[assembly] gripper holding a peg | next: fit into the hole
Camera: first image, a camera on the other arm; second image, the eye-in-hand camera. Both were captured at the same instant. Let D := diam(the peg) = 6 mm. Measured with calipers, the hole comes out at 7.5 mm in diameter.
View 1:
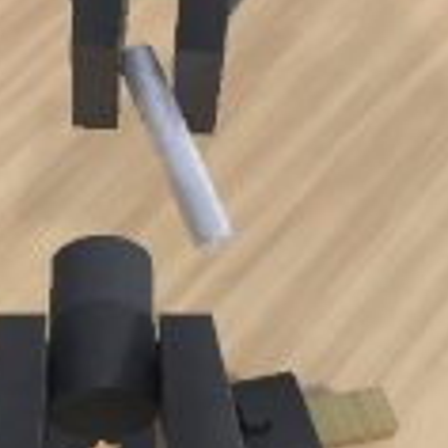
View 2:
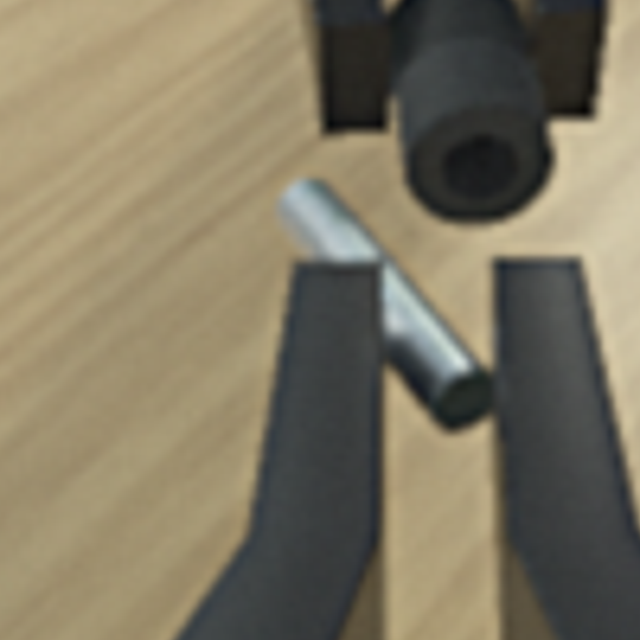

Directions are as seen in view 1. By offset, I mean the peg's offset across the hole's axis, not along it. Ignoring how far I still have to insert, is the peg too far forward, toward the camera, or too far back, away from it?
It's too far back.
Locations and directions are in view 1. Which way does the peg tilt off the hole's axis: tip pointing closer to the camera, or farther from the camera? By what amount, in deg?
10° farther
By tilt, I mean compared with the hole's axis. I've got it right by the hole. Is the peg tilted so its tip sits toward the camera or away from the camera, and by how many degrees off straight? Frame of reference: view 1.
Tip away from the camera, 10°
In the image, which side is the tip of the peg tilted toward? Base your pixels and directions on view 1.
Right
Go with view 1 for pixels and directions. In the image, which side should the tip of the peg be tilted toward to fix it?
Left
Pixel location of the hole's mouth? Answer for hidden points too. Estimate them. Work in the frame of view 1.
(101, 263)
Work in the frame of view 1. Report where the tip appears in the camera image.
(215, 245)
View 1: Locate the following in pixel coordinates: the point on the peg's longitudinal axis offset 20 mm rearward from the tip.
(167, 132)
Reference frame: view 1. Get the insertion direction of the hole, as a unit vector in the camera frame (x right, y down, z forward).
[0.00, 0.85, -0.52]
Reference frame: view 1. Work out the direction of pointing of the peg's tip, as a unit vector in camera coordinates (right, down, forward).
[0.31, 0.87, -0.37]
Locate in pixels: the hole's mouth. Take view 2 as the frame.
(480, 168)
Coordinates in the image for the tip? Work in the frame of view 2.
(306, 207)
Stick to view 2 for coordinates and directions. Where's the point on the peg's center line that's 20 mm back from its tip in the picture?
(391, 311)
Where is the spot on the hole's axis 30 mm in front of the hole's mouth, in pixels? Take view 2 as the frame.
(522, 386)
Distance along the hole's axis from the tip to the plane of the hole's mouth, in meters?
0.004 m
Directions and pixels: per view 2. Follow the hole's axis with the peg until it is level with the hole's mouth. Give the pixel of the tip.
(304, 183)
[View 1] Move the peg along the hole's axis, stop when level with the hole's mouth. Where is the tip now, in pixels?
(216, 265)
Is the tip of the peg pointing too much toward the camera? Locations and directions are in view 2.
No
